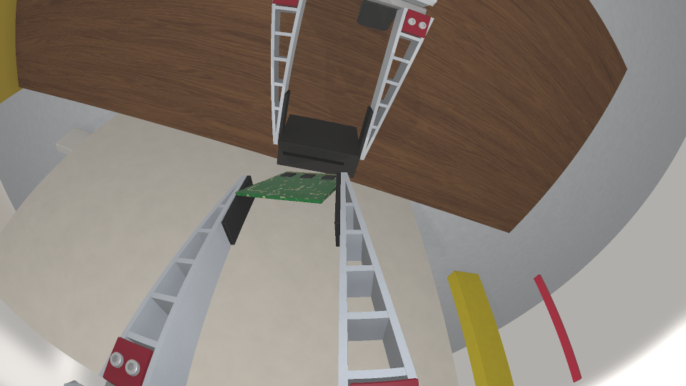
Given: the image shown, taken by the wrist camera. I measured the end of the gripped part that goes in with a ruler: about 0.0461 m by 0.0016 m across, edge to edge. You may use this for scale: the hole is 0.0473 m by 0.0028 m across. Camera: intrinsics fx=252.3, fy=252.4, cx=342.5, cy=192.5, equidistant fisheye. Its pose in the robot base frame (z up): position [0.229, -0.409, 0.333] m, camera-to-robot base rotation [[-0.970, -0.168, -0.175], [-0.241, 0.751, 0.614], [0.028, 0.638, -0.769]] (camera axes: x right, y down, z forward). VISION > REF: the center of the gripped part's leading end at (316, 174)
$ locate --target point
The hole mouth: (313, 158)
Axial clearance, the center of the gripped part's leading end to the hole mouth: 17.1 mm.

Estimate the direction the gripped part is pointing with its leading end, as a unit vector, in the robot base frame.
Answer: [-0.33, 0.35, -0.88]

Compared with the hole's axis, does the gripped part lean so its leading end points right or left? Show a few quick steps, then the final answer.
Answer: Leading end at (316, 174)
50 mm back along its center line: (286, 190)
If it were straight, that would be at (311, 229)
The difference has a component of 27.7 px left
At about 1.85 px/mm, that's 27.7 / 1.85 = 15.0 mm
Its back end leans asin(15.0 / 50) = 17° that way, so its leading end points right
Final answer: Right

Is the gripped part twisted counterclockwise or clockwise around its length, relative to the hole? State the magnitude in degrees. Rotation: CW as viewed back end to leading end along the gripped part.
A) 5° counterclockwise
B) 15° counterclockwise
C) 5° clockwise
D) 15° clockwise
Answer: B

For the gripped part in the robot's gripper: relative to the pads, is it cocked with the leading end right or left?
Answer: Right

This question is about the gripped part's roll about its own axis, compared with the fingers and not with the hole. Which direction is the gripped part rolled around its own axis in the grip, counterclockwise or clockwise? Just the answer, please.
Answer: Clockwise

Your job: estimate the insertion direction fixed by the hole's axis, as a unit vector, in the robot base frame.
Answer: [0.00, -0.04, -1.00]

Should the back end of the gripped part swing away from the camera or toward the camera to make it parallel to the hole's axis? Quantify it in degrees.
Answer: Away, 25°

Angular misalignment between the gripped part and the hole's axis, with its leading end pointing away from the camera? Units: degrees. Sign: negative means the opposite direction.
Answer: +25

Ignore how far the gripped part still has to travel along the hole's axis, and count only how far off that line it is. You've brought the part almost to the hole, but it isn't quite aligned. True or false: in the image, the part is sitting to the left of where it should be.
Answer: False

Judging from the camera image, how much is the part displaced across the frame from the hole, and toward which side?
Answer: 3.6 mm toward the right

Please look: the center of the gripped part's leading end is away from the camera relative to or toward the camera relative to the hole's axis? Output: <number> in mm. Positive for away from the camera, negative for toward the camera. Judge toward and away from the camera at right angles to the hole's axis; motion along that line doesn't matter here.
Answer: +1.3
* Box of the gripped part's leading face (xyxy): [287, 171, 348, 177]
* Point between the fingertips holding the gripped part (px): (293, 184)
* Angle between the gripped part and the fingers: 24°
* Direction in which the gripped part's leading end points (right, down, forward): [0.21, -0.24, 0.95]
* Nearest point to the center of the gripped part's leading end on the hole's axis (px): (311, 172)
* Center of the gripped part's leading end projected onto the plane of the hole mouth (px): (318, 160)
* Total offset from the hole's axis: 3.8 mm
